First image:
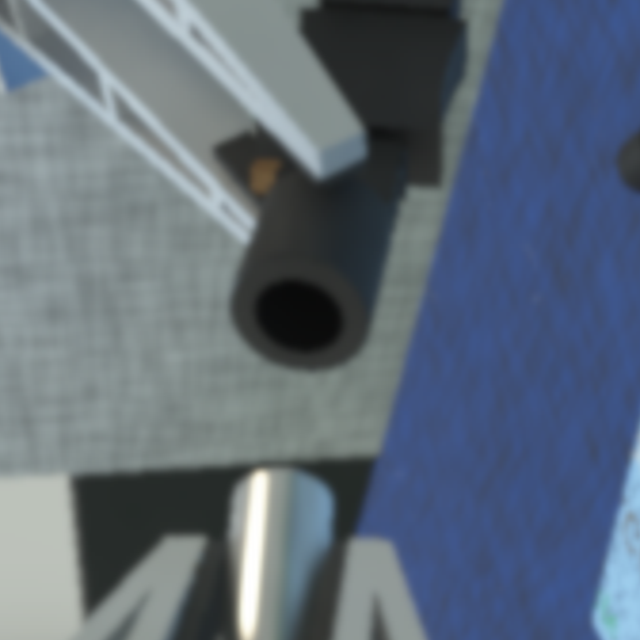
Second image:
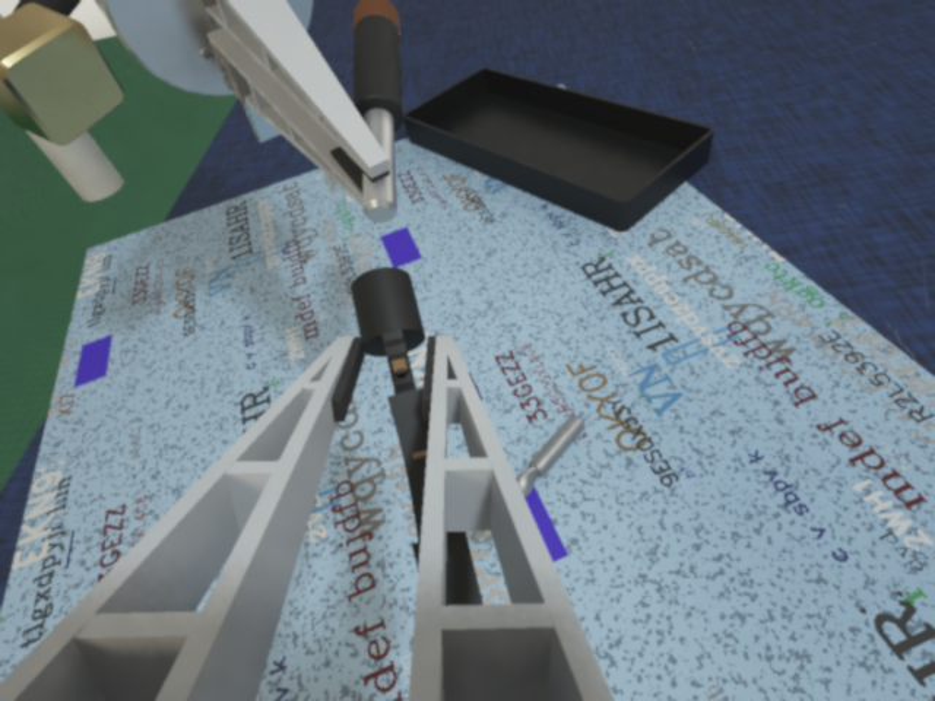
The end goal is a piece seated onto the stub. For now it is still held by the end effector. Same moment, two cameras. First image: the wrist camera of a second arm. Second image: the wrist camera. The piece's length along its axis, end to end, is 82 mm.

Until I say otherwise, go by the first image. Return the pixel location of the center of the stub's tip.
x=284, y=489
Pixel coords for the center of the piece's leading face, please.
x=298, y=316
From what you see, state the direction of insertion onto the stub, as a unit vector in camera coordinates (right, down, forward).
[-0.01, 0.83, -0.55]
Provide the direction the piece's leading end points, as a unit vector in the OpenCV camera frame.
[-0.12, 0.72, -0.68]
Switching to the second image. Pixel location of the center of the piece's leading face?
x=380, y=283
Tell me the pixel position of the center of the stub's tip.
x=380, y=214
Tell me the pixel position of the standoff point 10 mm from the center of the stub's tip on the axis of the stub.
x=380, y=242
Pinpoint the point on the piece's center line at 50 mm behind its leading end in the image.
x=423, y=468
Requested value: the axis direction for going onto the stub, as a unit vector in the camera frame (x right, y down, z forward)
[-0.09, -0.88, 0.47]
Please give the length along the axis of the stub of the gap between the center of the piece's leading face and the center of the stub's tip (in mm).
23.7 mm
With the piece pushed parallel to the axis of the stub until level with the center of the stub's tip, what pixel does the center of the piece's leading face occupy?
x=379, y=214
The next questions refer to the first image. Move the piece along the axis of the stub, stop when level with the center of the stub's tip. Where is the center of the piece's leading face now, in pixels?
x=284, y=487
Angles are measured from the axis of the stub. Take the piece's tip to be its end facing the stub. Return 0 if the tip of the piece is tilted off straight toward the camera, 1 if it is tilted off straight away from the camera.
0
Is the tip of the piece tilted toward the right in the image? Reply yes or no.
no
